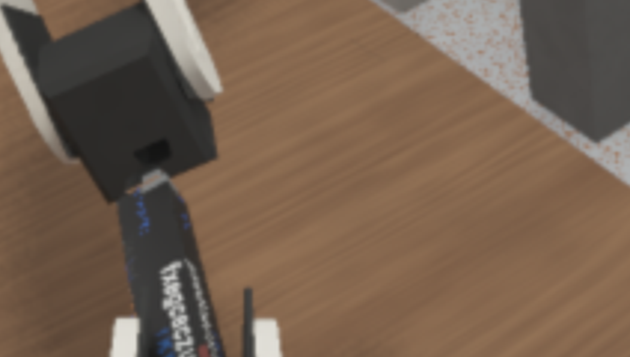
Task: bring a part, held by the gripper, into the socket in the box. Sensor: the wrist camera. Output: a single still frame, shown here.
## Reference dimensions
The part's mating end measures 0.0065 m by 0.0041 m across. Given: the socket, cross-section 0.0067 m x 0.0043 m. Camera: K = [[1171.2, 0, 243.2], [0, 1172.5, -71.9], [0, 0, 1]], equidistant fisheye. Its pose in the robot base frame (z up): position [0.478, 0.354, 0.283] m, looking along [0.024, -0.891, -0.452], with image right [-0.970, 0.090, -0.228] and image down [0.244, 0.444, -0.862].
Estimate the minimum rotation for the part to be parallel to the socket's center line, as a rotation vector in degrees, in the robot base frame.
[-2, 0, -4]
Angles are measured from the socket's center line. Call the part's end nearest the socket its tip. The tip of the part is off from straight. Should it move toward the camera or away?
toward
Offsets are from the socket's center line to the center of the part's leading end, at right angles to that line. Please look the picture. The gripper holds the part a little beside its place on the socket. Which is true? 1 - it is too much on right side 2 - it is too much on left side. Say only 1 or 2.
2
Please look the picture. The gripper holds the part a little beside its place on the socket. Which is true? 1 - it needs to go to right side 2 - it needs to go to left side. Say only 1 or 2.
1
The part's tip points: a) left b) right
a
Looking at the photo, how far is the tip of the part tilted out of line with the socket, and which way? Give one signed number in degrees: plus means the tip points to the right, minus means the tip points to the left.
-4°
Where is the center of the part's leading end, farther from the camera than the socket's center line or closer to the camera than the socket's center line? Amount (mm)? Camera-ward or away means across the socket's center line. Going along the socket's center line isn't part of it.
3 mm closer
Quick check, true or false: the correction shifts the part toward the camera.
False
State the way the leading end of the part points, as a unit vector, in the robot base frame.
[0.11, -0.99, -0.10]
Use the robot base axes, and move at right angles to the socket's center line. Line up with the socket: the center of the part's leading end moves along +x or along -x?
-x
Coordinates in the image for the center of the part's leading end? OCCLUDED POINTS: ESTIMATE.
(145, 173)
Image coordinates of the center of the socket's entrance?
(154, 154)
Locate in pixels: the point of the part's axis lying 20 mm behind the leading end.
(159, 240)
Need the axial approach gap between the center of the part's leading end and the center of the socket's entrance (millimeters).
11
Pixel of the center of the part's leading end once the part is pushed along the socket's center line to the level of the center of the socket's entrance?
(143, 138)
